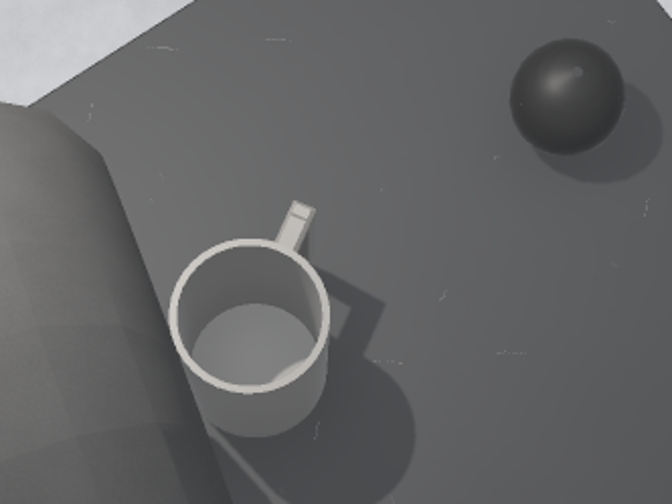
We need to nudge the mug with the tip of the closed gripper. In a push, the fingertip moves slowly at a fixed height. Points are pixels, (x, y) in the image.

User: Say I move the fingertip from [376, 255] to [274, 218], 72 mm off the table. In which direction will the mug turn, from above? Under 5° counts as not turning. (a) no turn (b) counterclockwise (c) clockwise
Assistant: b
